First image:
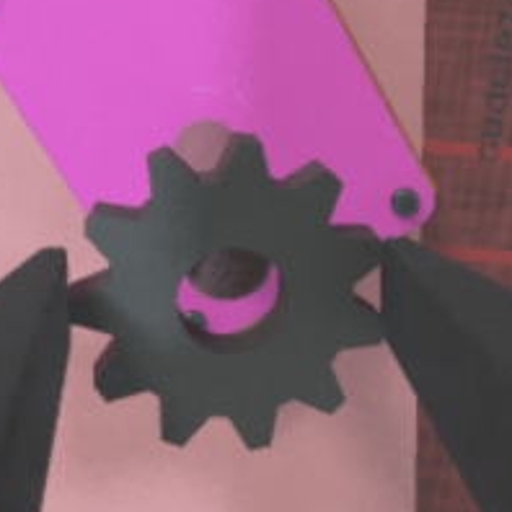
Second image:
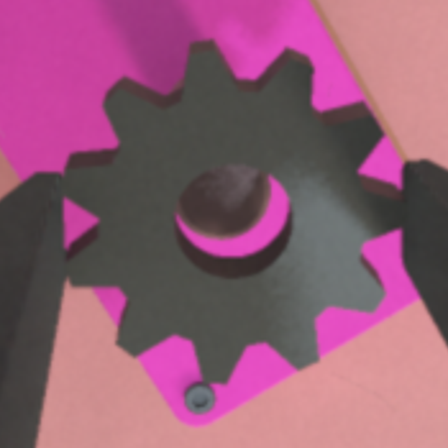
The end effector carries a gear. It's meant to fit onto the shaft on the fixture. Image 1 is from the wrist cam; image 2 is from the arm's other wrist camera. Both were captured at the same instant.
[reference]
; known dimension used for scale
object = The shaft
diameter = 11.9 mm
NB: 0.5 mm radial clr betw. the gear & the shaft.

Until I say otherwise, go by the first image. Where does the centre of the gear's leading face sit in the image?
[226, 284]

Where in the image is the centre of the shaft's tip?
[228, 260]

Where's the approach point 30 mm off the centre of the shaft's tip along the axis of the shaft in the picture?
[247, 350]

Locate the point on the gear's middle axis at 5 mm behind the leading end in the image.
[230, 295]

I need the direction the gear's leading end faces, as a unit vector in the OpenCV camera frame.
[-0.15, -0.22, 0.96]

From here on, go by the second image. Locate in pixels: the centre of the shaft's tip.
[221, 193]

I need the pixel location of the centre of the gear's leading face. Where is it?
[231, 202]

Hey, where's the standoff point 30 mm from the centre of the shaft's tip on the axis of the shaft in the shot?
[238, 265]

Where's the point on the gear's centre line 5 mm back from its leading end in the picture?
[233, 215]

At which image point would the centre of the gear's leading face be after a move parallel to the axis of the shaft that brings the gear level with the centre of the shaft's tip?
[228, 187]

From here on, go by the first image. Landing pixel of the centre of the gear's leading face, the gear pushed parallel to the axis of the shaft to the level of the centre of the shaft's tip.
[222, 265]

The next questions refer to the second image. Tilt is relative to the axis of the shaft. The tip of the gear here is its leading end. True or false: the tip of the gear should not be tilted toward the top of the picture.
True

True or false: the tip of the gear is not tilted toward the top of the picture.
False

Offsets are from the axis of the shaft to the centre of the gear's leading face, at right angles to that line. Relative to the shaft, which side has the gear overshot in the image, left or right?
Right

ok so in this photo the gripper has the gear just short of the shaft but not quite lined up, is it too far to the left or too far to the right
too far to the right
